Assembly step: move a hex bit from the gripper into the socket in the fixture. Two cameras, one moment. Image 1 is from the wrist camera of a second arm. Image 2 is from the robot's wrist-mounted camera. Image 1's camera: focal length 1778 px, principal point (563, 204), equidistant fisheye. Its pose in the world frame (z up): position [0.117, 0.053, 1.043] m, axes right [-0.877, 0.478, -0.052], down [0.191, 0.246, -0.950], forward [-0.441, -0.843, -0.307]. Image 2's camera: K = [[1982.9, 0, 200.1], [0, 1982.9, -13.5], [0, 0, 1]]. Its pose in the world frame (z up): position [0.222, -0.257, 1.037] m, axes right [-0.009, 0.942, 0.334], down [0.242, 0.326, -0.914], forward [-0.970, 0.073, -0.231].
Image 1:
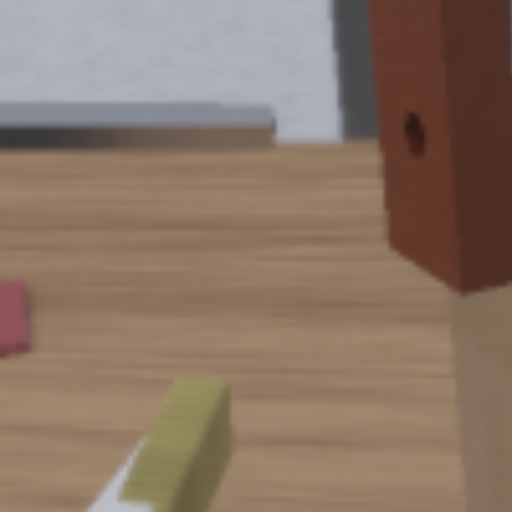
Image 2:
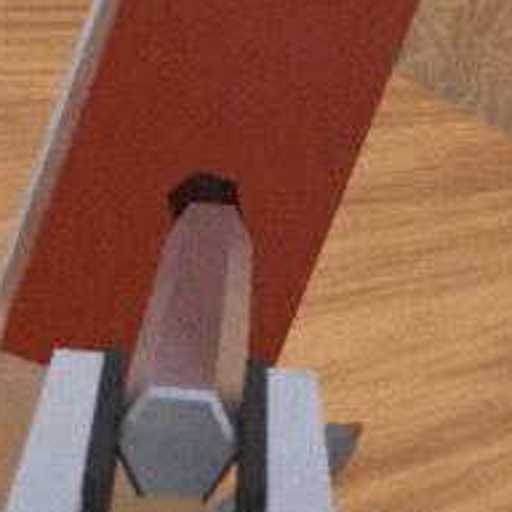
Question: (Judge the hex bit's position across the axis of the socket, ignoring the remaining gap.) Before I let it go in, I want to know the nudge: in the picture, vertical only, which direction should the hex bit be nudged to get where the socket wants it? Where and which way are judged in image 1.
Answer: Down

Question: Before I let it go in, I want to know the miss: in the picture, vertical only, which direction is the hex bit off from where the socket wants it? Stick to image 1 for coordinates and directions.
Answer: Up

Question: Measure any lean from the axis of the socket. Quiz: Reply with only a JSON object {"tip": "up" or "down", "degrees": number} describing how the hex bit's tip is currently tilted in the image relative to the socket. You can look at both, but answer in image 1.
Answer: {"tip": "down", "degrees": 11}

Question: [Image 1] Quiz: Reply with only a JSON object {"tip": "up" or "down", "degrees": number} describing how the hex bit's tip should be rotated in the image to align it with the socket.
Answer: {"tip": "up", "degrees": 11}

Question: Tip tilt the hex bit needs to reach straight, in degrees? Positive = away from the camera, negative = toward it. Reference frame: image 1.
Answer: +2°

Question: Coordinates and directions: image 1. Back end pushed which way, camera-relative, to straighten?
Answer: Toward the camera.

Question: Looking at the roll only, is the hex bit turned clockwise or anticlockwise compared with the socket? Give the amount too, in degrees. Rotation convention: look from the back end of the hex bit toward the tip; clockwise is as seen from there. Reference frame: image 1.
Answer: 15° anticlockwise
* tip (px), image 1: (270, 127)
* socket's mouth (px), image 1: (415, 136)
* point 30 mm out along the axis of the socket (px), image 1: (258, 166)
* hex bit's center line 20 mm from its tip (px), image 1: (158, 127)
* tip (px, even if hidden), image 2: (210, 239)
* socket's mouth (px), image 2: (204, 207)
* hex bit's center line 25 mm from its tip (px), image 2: (201, 289)
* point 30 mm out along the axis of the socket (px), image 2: (203, 307)
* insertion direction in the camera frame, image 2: [0.01, -0.24, 0.97]
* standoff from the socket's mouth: 27 mm
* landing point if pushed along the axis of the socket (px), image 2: (210, 158)
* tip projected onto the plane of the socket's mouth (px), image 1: (409, 101)

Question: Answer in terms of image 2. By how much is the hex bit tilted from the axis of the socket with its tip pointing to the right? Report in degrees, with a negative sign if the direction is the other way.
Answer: 2

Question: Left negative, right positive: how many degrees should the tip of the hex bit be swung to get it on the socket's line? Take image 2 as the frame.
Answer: -2°
